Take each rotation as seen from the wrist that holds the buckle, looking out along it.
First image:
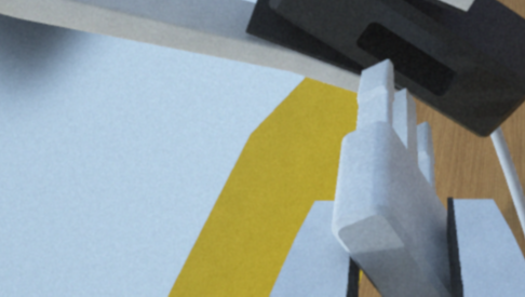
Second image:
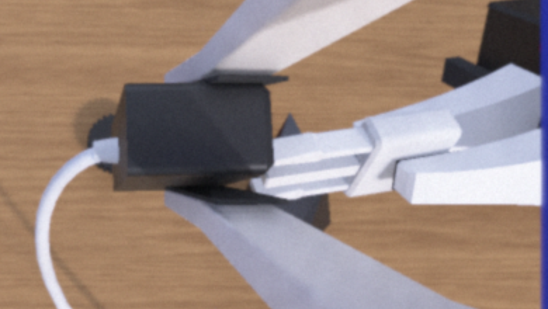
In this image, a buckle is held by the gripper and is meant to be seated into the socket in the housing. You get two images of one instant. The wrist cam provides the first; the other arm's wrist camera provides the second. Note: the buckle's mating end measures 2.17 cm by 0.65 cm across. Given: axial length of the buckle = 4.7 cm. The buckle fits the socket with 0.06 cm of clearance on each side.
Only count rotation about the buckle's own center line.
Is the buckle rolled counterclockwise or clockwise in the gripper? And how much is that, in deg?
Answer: 27 degrees counterclockwise
